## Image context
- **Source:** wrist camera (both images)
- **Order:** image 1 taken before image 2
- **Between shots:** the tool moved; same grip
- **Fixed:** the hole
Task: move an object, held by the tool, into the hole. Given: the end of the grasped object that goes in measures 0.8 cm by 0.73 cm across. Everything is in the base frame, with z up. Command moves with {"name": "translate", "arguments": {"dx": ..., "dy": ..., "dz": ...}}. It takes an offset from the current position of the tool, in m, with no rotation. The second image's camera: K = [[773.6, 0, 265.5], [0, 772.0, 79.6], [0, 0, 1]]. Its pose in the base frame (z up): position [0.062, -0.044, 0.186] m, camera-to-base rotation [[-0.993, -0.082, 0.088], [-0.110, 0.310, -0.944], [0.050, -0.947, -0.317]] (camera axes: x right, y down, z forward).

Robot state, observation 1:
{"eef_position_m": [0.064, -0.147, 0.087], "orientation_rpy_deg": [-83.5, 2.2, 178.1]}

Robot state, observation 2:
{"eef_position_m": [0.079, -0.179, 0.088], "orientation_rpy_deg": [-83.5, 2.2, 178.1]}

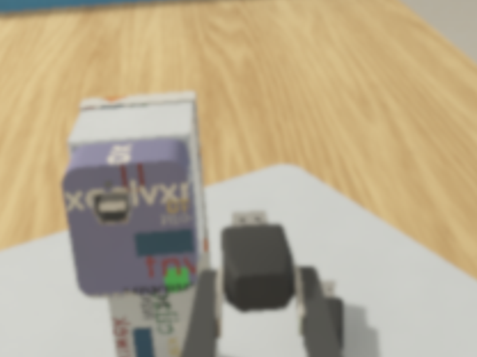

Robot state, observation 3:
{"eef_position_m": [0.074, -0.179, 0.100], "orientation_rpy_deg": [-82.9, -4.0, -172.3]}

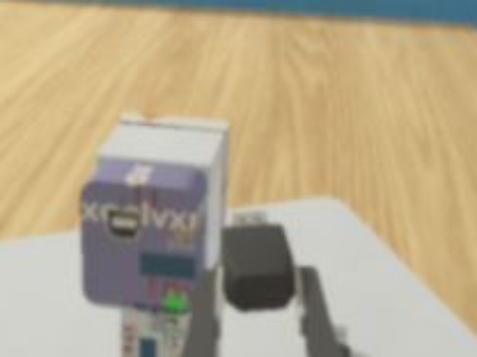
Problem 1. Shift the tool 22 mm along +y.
{"name": "translate", "arguments": {"dx": 0.000, "dy": 0.022, "dz": 0.000}}

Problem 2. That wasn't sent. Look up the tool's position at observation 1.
[0.064, -0.147, 0.087]

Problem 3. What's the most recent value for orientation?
[-82.9, -4.0, -172.3]
